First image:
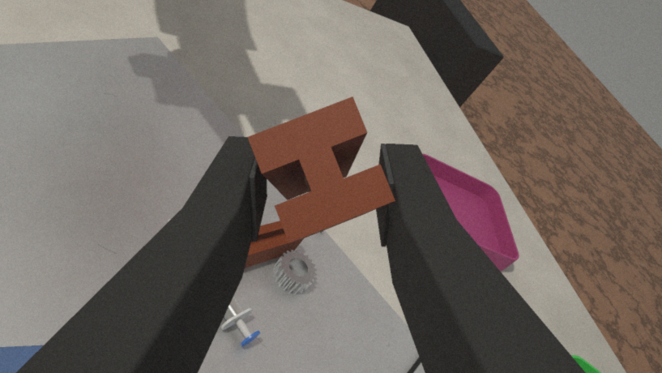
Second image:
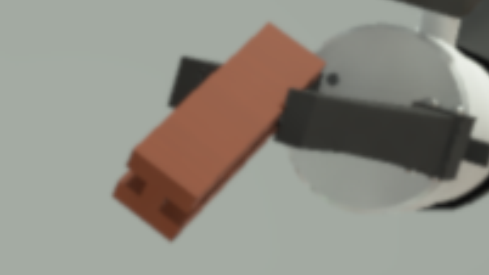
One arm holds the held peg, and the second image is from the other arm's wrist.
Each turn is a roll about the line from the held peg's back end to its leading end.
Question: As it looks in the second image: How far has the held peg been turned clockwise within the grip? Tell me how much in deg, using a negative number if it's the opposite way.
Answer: +24

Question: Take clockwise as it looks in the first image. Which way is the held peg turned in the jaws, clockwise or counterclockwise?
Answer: counterclockwise
